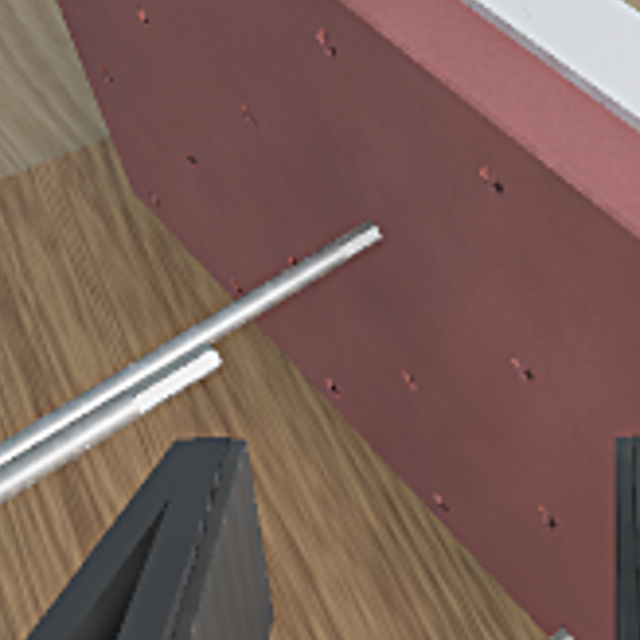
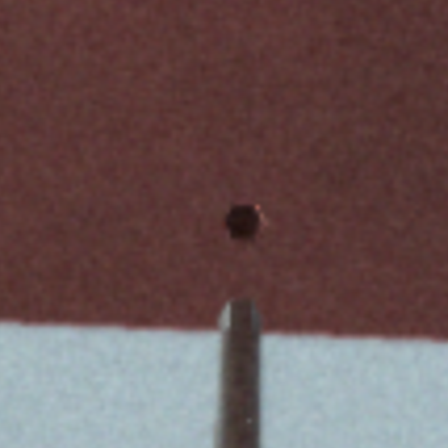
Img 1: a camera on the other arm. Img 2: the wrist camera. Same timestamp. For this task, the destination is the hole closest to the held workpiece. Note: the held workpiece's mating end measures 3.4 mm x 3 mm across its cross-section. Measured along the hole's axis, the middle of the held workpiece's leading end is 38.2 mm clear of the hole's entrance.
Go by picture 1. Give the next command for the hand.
It's lined up and straight, so guide it straight in.
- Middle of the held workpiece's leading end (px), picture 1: (214, 352)
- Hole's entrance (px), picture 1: (492, 181)
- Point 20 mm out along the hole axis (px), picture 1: (352, 267)
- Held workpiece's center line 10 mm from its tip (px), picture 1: (133, 402)
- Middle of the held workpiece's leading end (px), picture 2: (241, 315)
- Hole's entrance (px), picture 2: (244, 222)
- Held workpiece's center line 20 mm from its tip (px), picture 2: (239, 376)
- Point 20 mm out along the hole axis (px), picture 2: (242, 268)
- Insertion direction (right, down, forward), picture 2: [-0.07, -0.37, 0.93]
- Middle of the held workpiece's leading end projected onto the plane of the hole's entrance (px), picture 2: (243, 222)
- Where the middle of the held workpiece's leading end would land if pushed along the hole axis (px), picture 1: (492, 181)
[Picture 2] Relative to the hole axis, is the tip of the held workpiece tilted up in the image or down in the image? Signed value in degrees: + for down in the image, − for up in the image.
0
